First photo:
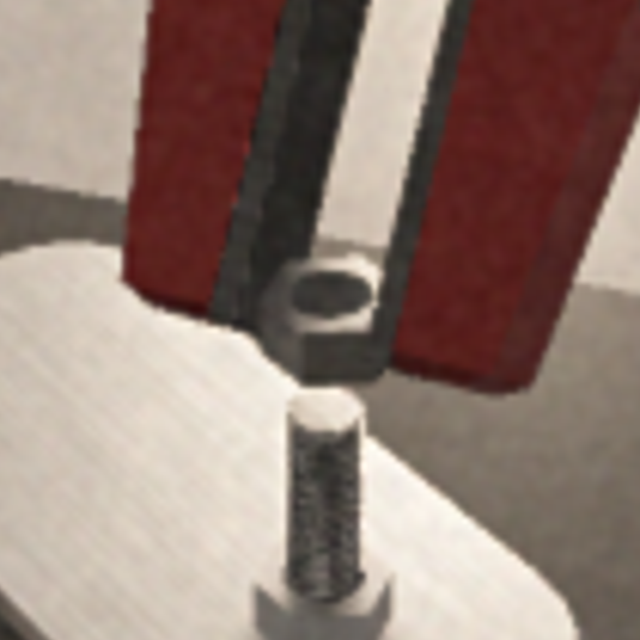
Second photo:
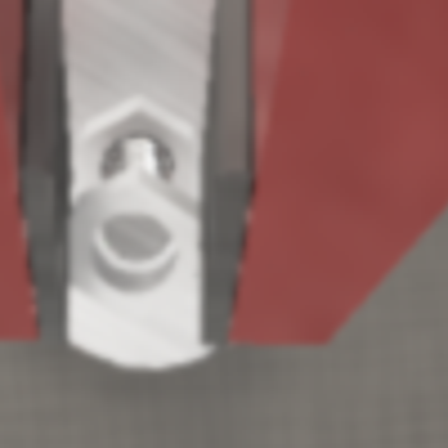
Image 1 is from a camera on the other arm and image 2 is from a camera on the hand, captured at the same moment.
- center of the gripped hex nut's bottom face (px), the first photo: (332, 351)
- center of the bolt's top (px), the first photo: (326, 408)
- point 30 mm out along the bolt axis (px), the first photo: (332, 66)
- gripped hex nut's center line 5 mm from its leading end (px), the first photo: (330, 295)
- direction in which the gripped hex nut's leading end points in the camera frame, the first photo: [0.07, 0.89, 0.46]
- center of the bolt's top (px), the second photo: (137, 228)
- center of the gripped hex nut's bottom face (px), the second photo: (136, 232)
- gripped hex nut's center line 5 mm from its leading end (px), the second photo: (133, 252)
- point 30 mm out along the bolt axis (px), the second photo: (135, 372)
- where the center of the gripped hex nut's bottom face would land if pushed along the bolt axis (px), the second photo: (137, 214)
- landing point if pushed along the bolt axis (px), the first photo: (331, 399)
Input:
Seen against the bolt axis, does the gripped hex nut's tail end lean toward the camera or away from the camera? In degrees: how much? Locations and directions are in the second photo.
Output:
toward, 1°
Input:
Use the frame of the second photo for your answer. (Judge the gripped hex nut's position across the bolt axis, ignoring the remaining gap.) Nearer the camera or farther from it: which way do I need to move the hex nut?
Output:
Farther from it.
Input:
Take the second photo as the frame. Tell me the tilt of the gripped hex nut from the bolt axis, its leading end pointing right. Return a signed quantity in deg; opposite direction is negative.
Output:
+3
